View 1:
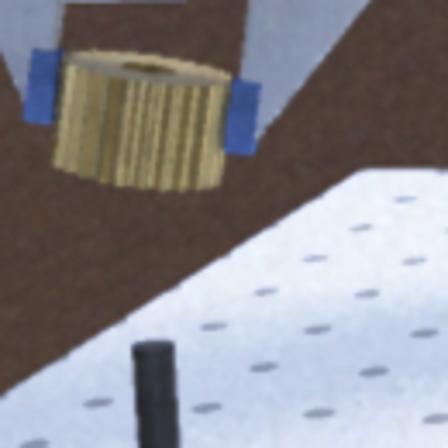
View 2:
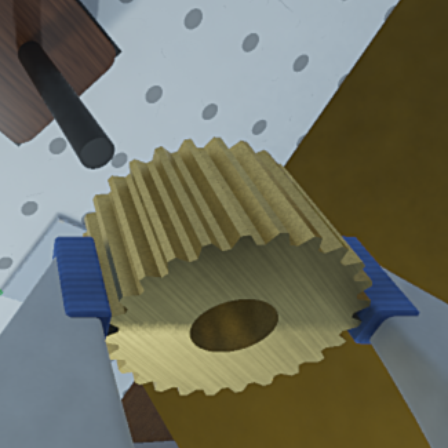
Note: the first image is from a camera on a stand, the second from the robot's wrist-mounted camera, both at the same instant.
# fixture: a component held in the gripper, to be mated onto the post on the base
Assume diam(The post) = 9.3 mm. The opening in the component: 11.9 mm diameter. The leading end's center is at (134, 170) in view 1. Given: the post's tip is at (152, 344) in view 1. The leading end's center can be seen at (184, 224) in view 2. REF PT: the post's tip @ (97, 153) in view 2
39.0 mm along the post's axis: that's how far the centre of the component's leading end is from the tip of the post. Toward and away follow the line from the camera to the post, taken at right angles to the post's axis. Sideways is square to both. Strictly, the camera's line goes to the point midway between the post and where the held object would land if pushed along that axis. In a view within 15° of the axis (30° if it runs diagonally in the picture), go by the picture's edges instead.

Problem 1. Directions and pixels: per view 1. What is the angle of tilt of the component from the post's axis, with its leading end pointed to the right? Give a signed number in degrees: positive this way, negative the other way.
-10.9
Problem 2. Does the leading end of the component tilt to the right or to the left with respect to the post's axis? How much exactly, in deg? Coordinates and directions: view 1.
10.9° left
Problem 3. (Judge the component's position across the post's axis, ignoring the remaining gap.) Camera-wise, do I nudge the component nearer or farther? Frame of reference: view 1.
farther
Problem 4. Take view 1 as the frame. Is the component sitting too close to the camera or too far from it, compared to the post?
Too close
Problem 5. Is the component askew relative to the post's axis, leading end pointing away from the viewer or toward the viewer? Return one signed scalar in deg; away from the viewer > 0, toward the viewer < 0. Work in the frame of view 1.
+0.9
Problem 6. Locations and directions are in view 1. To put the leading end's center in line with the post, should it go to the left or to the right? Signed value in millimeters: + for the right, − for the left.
+2
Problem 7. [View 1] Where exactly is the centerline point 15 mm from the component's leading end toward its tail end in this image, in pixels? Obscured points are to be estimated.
(144, 98)
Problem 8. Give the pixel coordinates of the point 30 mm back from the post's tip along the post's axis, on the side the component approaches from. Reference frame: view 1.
(144, 203)
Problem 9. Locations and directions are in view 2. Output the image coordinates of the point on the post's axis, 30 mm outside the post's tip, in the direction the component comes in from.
(151, 233)
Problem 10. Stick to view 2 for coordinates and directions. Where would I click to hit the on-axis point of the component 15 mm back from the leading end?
(216, 292)
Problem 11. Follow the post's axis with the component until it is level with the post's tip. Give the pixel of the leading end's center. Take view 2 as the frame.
(102, 117)
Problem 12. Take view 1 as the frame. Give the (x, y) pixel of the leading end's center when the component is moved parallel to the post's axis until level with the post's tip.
(146, 357)
